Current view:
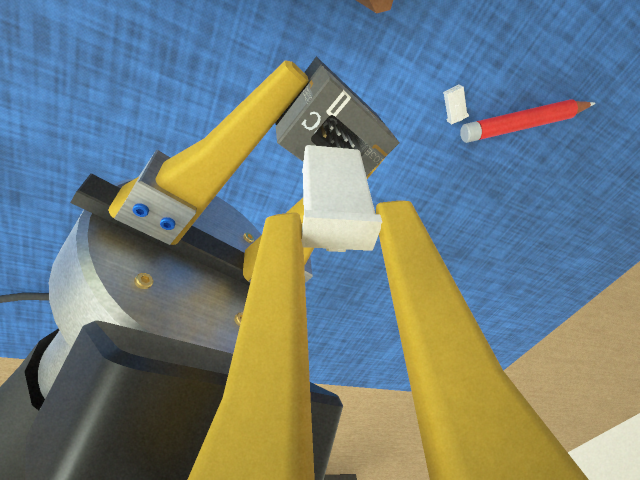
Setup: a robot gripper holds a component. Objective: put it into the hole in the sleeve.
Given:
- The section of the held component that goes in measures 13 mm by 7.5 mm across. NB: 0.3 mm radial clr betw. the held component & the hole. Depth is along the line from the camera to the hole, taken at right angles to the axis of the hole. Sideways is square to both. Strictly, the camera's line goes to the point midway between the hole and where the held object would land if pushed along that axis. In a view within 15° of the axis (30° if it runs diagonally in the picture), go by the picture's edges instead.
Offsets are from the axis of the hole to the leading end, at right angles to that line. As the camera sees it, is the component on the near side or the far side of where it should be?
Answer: the far side
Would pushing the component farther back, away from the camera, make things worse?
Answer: Yes
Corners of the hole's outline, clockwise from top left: (331, 113), (370, 147), (348, 170), (309, 139)
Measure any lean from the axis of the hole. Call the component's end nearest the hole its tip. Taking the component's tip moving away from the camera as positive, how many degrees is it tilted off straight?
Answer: -5°
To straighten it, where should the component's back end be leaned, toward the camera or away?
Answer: It should be leaned toward the camera.
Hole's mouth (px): (340, 143)
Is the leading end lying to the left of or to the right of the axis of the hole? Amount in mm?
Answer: 3.7 mm left
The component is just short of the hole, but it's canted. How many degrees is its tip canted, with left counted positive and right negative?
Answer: -7°
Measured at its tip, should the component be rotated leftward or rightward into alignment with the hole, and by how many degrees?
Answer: Leftward, 7°
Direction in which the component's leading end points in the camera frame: [-0.05, -0.73, 0.68]
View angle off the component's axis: 34°
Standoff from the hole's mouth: 4.6 mm
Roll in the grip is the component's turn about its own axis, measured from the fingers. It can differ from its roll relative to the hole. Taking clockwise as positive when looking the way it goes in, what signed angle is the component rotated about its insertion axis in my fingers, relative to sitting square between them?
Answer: 14°
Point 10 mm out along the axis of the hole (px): (348, 161)
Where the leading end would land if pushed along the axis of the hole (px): (327, 152)
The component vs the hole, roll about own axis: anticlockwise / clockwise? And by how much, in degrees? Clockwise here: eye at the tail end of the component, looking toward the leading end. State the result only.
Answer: 34° anticlockwise
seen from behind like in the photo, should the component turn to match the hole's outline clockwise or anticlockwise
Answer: clockwise
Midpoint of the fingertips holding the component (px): (338, 216)
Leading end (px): (330, 160)
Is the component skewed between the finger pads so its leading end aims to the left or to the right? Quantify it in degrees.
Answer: 0°
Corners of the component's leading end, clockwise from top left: (305, 144), (360, 149), (353, 175), (302, 171)
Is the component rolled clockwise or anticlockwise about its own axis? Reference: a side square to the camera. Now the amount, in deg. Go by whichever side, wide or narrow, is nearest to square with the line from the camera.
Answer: 16° clockwise
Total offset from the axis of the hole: 3.8 mm
